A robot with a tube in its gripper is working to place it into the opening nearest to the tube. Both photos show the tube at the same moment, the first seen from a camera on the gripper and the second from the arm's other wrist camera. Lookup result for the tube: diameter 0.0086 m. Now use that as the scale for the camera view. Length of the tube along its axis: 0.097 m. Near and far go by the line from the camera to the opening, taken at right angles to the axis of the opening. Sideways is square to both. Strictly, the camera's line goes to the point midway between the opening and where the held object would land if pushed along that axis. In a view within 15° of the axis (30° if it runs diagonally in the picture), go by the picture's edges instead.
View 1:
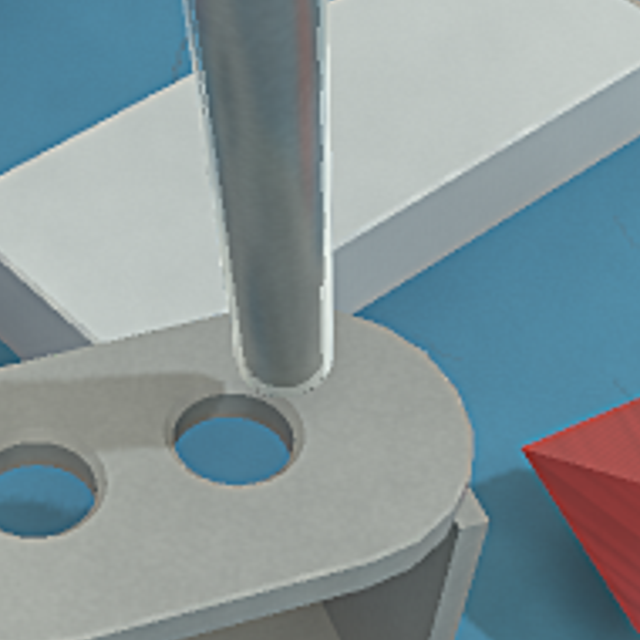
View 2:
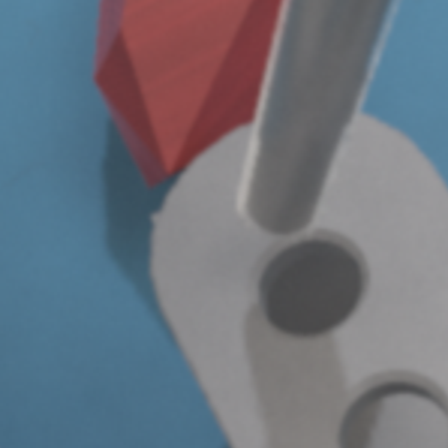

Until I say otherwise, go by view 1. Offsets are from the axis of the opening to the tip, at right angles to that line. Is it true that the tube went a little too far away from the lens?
Yes
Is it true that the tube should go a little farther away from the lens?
No
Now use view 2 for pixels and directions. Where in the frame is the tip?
(279, 207)
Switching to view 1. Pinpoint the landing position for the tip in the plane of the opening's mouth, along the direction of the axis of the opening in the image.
(275, 430)
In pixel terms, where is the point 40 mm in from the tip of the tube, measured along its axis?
(264, 110)
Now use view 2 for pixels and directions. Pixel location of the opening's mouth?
(307, 283)
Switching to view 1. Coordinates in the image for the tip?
(284, 356)
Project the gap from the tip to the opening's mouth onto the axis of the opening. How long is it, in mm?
9.7 mm
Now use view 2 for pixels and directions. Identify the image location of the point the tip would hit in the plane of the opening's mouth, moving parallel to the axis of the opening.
(302, 252)
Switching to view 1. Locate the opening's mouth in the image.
(234, 431)
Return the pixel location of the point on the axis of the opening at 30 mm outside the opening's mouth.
(259, 174)
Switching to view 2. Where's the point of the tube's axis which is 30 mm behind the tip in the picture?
(323, 59)
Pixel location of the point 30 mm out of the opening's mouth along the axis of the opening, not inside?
(229, 132)
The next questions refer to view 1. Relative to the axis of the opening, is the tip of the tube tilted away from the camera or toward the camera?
Away
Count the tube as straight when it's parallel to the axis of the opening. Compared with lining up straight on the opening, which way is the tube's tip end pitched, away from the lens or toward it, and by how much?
Away from the lens, 21°
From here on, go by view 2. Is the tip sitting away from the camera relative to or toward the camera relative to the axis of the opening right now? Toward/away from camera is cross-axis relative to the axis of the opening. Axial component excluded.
Away
